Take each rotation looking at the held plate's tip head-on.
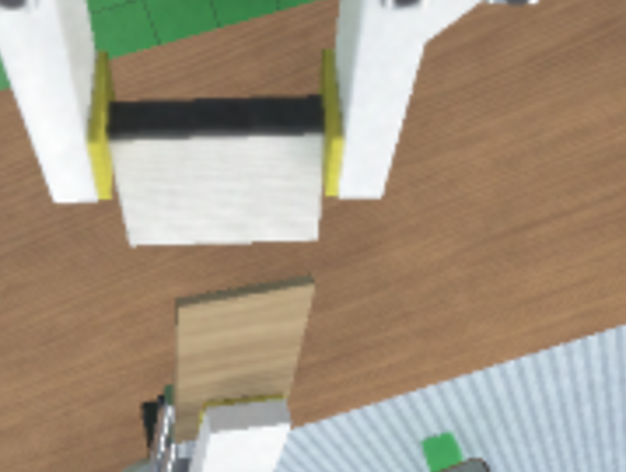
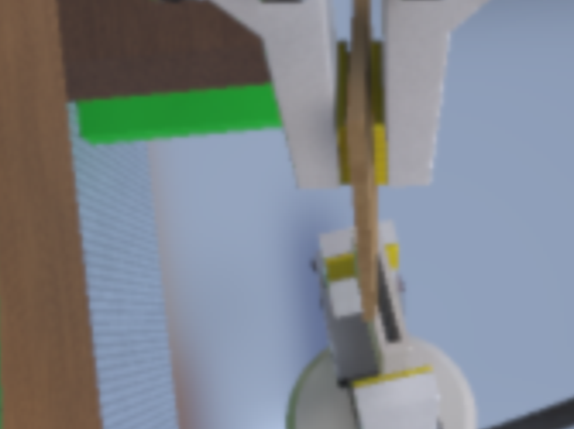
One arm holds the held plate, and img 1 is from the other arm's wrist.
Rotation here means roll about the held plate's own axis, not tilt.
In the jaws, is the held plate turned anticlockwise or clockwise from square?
anticlockwise
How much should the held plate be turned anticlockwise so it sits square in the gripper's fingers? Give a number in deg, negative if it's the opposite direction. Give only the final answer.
-3
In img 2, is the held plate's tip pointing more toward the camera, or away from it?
away
